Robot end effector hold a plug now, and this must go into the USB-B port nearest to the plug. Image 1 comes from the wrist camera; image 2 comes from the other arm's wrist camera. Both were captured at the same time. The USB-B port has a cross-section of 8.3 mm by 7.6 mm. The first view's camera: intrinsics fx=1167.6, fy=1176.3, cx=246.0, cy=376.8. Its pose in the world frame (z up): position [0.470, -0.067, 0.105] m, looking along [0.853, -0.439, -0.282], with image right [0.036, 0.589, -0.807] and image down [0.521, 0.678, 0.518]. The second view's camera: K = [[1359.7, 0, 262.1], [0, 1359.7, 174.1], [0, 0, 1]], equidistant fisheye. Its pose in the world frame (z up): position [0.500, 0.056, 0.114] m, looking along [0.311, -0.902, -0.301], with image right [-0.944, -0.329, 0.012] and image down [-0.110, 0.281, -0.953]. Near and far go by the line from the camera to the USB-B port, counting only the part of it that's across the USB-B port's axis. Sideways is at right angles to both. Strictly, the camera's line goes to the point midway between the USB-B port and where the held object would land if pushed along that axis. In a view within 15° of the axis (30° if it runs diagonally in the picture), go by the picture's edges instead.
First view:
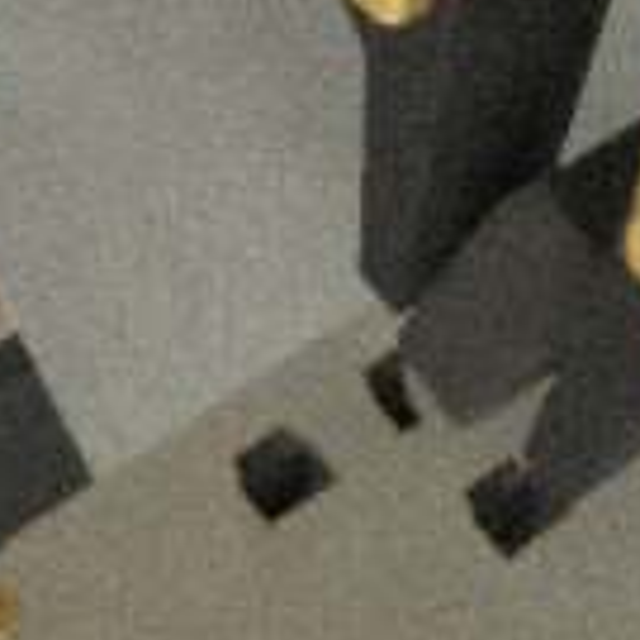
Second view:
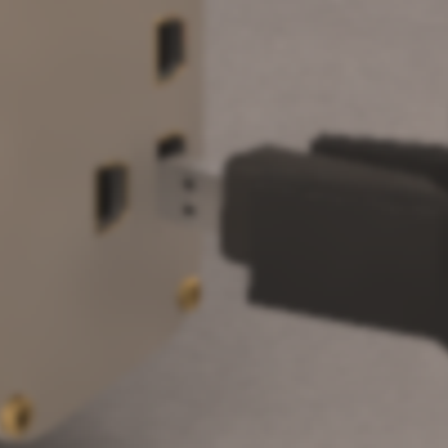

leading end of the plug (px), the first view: (444, 386)
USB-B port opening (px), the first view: (409, 383)
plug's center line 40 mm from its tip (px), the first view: (627, 207)
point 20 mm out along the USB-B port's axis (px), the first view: (446, 280)
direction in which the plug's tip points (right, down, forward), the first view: [-0.14, 0.30, 0.94]
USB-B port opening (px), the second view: (171, 163)
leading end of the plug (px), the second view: (173, 183)
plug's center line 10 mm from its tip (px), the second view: (232, 198)
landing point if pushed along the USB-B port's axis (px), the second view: (161, 181)
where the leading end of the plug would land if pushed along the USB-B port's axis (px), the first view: (440, 394)
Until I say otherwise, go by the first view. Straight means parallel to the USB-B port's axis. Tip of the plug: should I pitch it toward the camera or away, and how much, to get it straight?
Toward, 5°
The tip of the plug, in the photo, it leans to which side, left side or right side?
left
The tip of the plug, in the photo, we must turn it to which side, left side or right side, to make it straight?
right
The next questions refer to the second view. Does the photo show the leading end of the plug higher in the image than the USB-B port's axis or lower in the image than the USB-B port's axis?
lower
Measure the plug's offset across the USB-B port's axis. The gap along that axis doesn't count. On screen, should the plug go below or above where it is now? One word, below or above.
above
